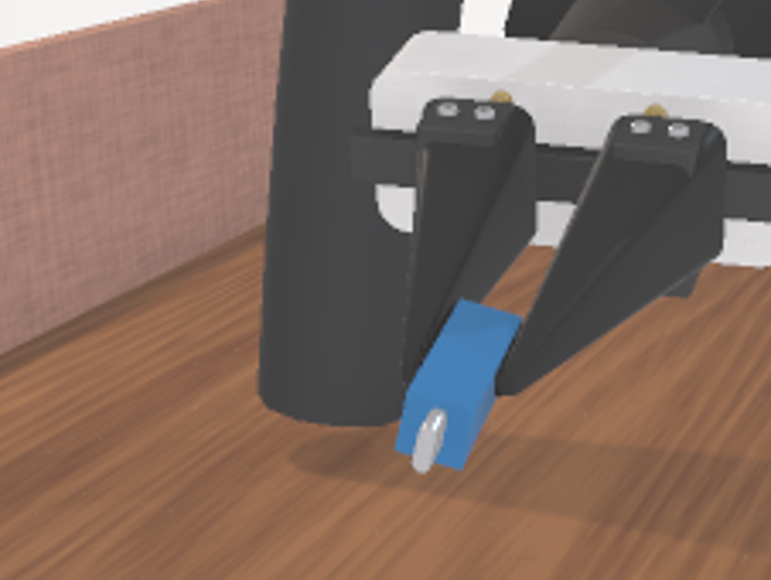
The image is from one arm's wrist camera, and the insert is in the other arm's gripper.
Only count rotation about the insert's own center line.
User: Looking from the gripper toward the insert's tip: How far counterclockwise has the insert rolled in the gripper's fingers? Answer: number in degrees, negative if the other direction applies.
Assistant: 13

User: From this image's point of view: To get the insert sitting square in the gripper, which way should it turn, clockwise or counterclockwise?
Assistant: counterclockwise
